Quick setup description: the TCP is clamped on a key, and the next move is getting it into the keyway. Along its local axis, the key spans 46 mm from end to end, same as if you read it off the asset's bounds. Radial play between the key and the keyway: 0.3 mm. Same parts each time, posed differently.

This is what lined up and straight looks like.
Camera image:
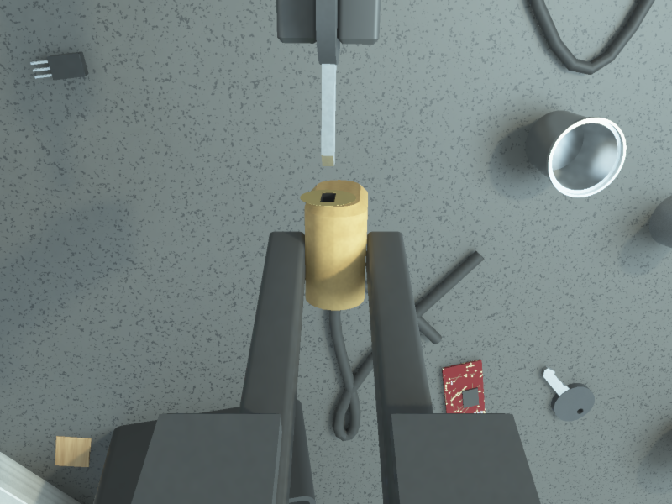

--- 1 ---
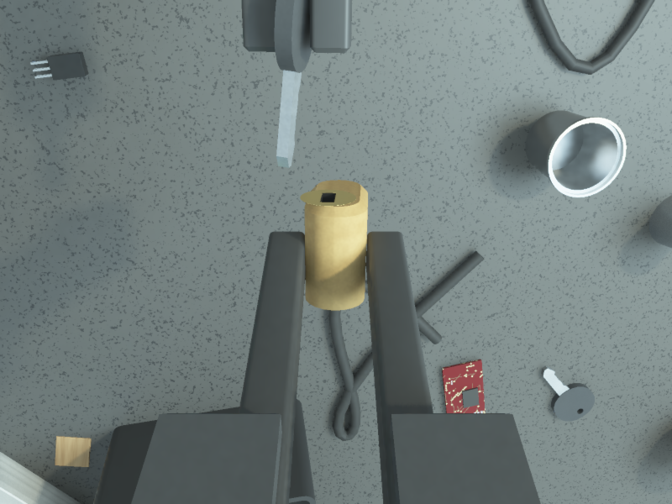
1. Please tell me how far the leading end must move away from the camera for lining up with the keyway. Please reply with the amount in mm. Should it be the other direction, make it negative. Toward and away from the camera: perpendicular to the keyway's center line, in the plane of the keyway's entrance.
-7.3
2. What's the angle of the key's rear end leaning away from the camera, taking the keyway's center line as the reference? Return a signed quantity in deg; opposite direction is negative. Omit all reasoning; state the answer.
-1
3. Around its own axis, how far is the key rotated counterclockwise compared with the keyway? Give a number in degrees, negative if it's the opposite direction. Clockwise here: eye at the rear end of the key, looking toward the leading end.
-6
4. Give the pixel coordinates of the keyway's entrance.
(328,197)
